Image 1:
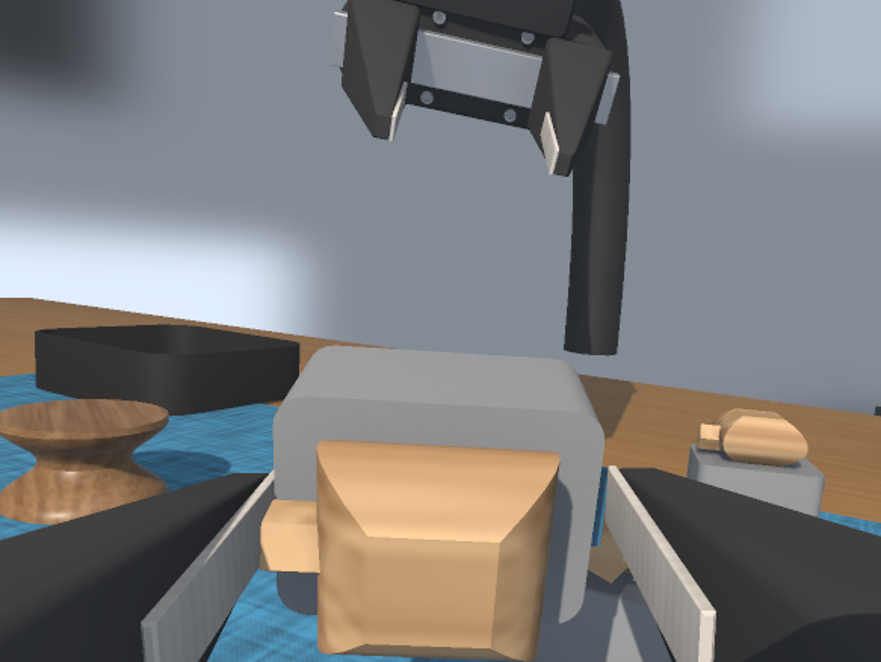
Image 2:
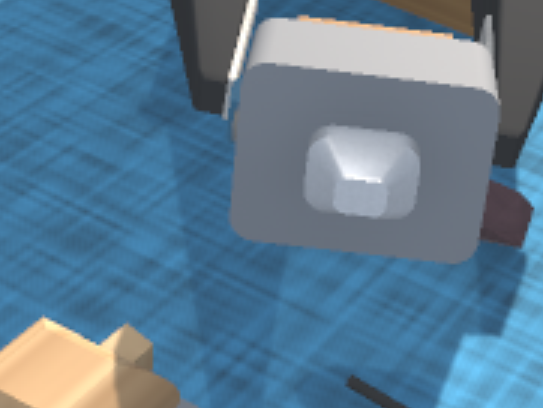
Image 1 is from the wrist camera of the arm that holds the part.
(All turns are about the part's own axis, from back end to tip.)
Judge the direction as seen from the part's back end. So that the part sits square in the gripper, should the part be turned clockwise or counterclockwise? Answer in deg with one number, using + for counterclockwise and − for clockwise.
4.1
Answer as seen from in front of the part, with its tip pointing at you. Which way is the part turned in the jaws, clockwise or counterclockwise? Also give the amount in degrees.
counterclockwise, 4.1°
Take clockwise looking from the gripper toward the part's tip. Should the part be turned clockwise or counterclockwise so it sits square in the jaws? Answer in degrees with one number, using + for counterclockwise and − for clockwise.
4.1
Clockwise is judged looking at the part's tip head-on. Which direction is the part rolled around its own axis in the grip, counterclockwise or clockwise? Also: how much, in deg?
counterclockwise, 4.1°
